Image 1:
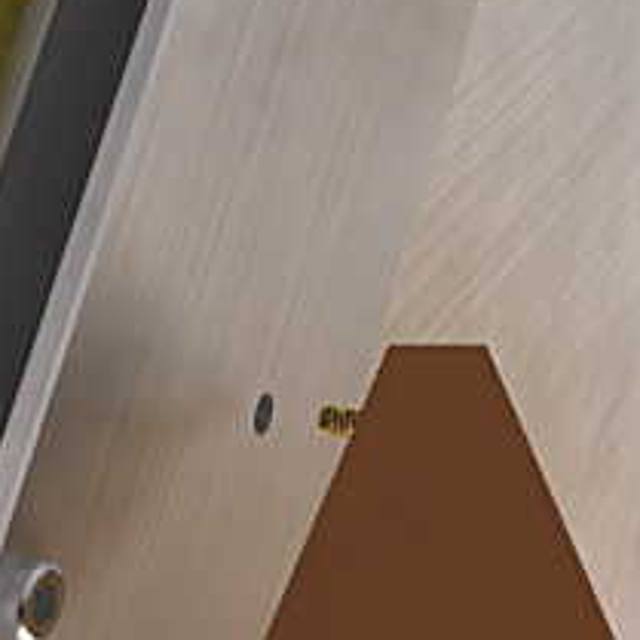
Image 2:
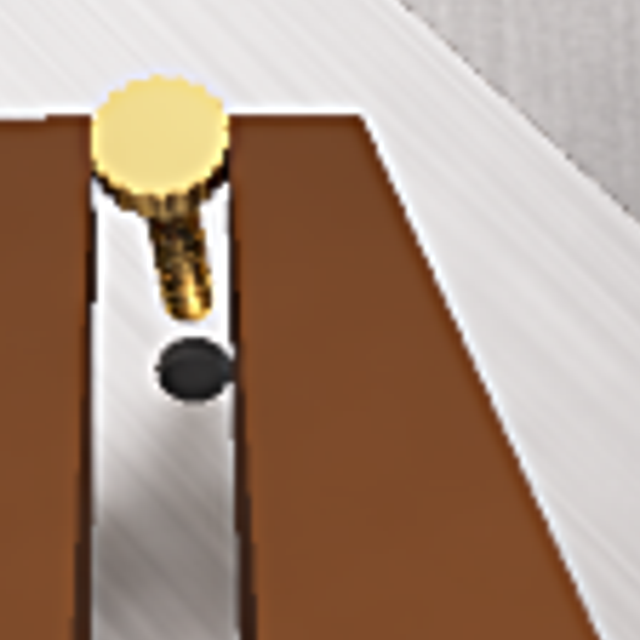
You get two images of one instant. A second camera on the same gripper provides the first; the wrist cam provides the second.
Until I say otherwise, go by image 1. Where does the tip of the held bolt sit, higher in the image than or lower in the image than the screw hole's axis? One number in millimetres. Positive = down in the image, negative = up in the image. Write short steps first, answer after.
Tip at (323, 419), screw hole at (263, 414)
Gap along the axis ≈ 6.1 mm
Pushed straight in, it lands at (267, 407)
Its miss has a component of 7.7 px up in the image
Scale that way ≈ 10.21 px/mm
Offset = 7.7 / 10.21 = 0.8 mm
Final answer: -0.8
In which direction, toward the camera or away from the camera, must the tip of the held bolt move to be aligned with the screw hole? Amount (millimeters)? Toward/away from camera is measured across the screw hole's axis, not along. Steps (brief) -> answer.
Image 1: tip at (323, 419), screw hole at (263, 414)
Image 2: tip at (189, 301), screw hole at (194, 369)
Let g be the gap along the axis, d the offset away from image 1's camera, and s the offset downward in image 1
s ≈ -0.8 mm
In image 1 it looks 5.7 mm out along the axis: 0.92 g + 0.39 d = 5.7
In image 2 it looks -0.3 mm across the axis (right is positive): 0.61 d + 0.79 s = -0.3
Solving: g = 6.0 mm, d = 0.5 mm
Final answer: toward, 0.5 mm
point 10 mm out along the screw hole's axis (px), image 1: (358, 434)
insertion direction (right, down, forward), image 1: [-0.94, -0.21, 0.25]
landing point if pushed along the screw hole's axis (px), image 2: (188, 356)
